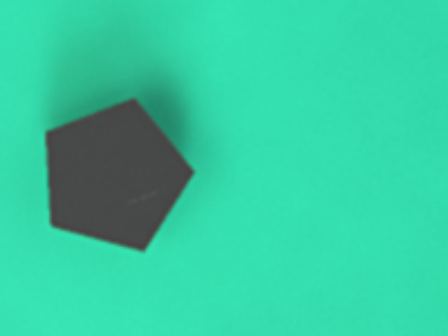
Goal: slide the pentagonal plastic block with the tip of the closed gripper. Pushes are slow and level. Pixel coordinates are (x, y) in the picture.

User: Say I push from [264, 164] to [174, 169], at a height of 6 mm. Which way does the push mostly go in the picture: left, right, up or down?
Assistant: left

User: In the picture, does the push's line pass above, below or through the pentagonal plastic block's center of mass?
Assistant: Through it

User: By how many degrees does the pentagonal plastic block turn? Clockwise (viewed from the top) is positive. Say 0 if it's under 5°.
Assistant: 0
